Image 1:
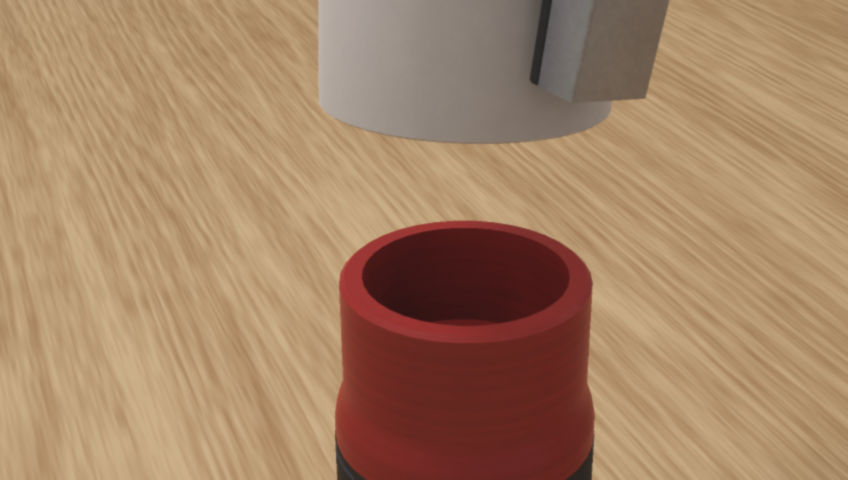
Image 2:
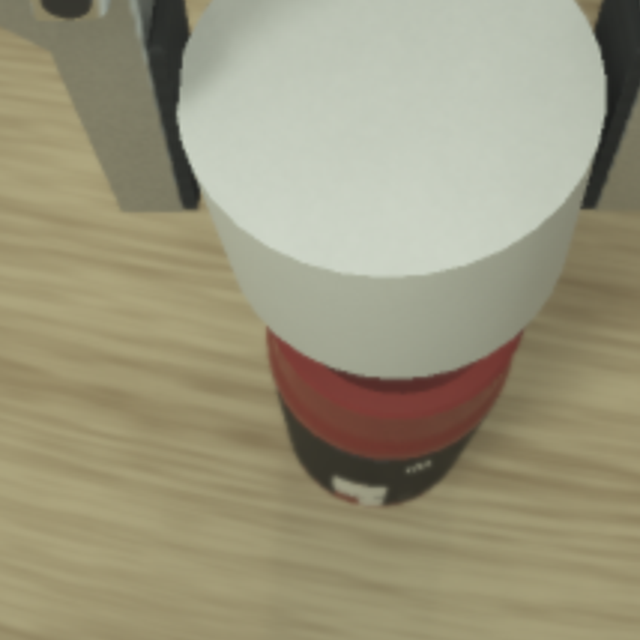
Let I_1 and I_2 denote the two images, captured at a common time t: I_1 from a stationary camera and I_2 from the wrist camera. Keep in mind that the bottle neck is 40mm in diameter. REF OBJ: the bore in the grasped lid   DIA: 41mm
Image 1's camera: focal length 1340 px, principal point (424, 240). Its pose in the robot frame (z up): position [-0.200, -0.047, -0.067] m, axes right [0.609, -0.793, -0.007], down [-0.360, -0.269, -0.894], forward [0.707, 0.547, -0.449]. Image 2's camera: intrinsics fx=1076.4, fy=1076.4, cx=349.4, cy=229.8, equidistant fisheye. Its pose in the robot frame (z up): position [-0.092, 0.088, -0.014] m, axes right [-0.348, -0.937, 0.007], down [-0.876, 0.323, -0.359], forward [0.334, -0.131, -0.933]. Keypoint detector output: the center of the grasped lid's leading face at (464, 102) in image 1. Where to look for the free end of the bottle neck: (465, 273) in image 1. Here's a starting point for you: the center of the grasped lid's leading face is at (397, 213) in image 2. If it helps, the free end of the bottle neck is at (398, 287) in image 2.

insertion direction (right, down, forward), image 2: [-0.01, 0.36, 0.93]

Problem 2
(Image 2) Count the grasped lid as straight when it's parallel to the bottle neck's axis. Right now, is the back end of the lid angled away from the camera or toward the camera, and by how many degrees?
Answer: Away from the camera, 4 degrees

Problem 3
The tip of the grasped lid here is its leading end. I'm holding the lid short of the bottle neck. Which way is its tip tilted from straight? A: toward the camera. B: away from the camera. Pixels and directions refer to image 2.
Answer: A
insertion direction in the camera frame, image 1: [0.01, 0.89, 0.45]
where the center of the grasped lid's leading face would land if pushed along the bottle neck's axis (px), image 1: (463, 268)
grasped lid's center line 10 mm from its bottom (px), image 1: (466, 36)
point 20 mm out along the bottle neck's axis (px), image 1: (466, 156)
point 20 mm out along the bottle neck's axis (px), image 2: (406, 240)
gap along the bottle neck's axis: 28.1 mm

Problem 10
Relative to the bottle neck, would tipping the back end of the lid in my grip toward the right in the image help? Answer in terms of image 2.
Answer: Yes
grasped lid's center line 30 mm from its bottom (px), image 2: (390, 80)
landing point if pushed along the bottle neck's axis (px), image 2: (388, 283)

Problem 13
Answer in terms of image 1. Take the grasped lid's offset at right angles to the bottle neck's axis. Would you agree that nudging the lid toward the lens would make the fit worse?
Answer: No

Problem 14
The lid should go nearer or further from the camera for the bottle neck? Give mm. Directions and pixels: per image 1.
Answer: Nearer, 1.6 mm.
